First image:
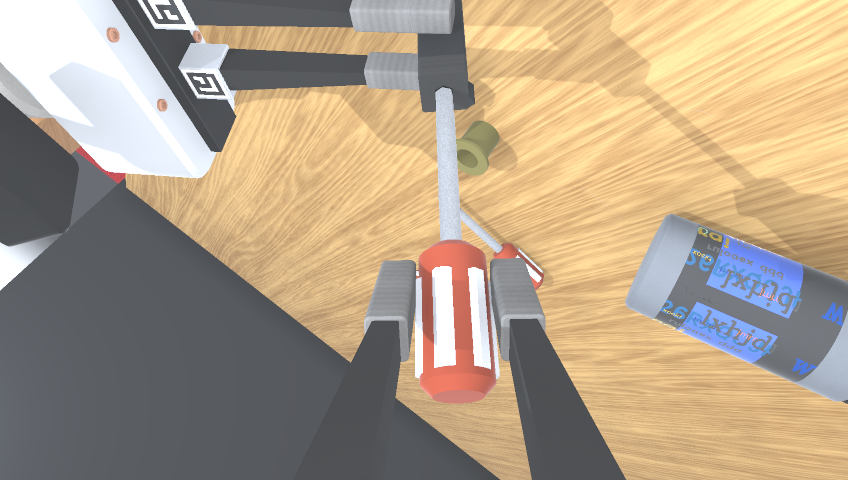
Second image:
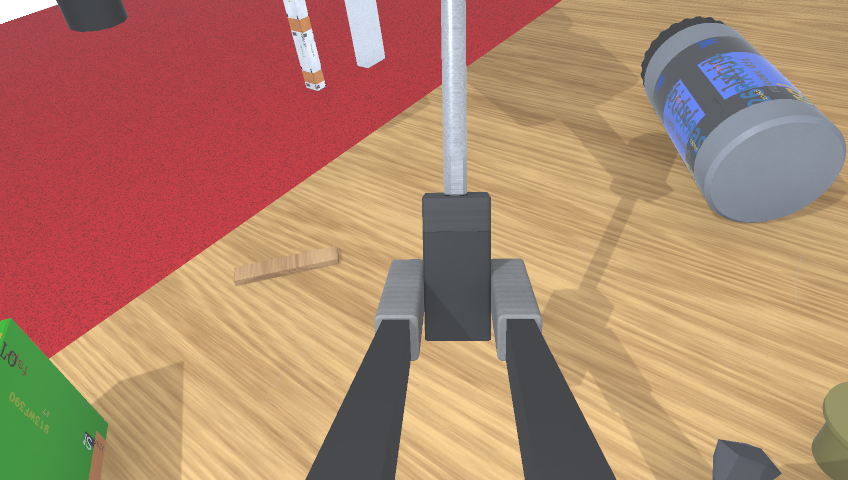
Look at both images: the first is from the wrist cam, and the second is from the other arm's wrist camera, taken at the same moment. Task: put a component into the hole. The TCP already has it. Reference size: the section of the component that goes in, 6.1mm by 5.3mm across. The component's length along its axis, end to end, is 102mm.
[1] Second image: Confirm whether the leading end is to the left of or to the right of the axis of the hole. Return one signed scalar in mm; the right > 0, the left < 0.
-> -0.2

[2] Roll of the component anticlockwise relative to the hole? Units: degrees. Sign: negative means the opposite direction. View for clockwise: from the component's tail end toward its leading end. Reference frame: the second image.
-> +9

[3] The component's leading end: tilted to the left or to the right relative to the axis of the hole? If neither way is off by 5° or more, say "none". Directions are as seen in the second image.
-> none
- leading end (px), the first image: (444, 92)
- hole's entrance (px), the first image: (444, 92)
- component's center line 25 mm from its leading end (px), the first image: (446, 150)
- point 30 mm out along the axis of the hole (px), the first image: (447, 163)
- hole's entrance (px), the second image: (456, 195)
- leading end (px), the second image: (455, 194)
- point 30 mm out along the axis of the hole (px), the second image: (454, 76)
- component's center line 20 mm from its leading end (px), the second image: (454, 116)
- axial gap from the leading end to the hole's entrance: 0.2 mm
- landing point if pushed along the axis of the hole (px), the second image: (455, 195)
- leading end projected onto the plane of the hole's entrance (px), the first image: (444, 92)
